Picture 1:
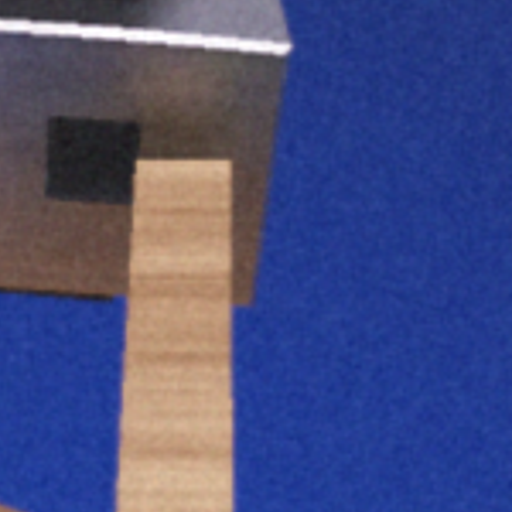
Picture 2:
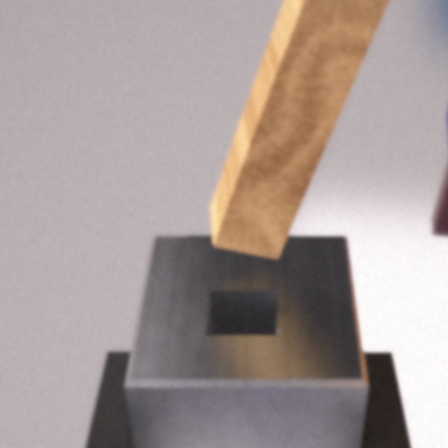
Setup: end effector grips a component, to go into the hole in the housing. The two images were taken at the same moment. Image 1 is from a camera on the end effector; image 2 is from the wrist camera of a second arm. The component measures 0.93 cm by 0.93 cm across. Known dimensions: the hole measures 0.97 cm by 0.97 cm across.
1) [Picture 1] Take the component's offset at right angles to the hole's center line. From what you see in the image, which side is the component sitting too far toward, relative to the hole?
The right
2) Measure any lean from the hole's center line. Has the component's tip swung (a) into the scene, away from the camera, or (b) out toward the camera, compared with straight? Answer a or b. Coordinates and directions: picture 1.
b
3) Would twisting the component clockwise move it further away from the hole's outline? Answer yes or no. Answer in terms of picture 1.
No
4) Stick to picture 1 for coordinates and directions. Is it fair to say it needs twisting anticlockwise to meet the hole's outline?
No
